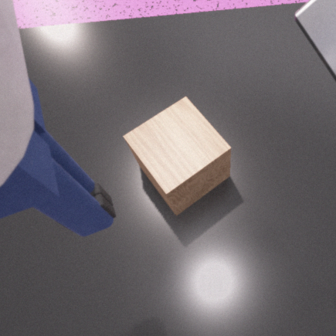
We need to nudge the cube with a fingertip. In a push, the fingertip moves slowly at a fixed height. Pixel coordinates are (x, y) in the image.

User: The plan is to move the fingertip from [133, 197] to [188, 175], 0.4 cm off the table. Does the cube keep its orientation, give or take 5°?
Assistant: No
